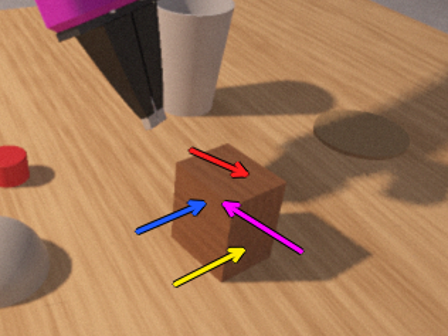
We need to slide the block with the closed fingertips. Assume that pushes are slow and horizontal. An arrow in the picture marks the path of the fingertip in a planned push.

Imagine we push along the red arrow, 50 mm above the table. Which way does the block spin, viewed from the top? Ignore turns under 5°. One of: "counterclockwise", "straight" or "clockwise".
clockwise
